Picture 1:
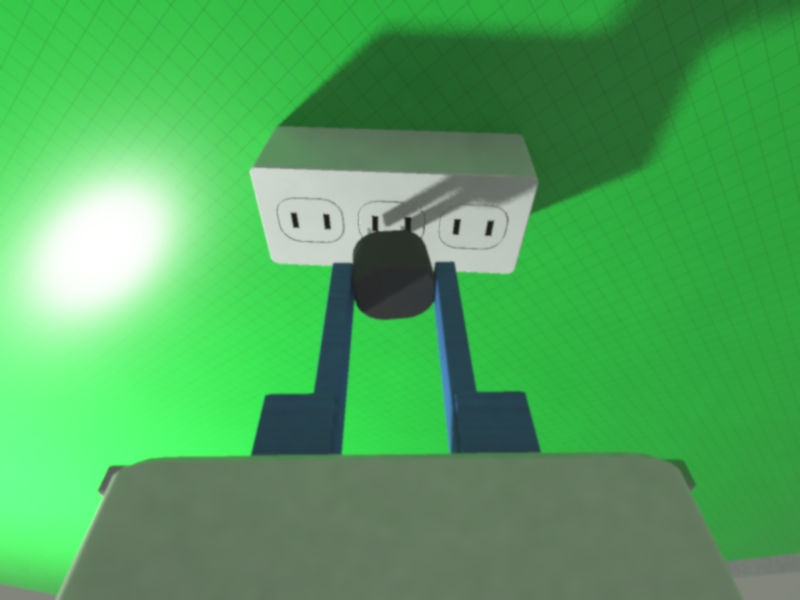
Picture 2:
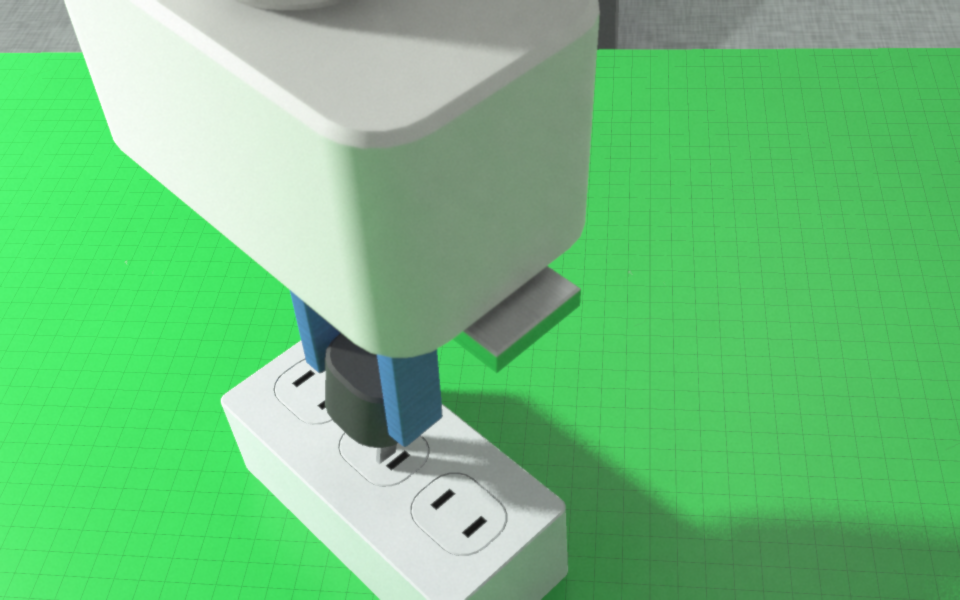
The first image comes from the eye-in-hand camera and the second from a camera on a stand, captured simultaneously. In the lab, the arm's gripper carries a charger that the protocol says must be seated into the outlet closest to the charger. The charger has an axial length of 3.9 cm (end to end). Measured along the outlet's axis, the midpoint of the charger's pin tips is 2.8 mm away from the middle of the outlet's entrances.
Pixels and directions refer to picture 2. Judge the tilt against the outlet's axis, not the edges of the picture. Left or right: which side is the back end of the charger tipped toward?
Right
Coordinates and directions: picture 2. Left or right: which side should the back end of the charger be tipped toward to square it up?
Left
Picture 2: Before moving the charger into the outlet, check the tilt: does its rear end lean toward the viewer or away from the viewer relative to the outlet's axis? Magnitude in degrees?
toward, 5 degrees
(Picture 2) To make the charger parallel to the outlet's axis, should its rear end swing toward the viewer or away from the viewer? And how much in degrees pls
away, 5 degrees
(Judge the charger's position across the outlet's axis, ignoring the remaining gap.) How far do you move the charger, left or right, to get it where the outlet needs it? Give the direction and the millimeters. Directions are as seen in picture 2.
3.2 mm right
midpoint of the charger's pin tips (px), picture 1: [385, 233]
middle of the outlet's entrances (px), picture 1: [391, 224]
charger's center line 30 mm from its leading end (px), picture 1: [393, 278]
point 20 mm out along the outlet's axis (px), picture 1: [388, 257]
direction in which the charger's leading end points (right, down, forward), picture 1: [-0.10, -0.62, 0.78]
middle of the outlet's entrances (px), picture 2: [383, 447]
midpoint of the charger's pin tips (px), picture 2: [371, 443]
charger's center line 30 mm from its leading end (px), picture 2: [375, 379]
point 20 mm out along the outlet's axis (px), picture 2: [373, 404]
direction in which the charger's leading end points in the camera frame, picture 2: [-0.11, 0.66, 0.74]
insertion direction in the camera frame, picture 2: [0.08, 0.69, 0.72]
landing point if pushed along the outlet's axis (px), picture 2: [372, 449]
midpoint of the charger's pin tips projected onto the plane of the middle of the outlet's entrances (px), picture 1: [386, 229]
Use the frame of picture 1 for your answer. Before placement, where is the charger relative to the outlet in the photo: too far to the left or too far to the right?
It's too far to the left.
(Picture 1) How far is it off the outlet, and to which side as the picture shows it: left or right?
1.8 mm to the left
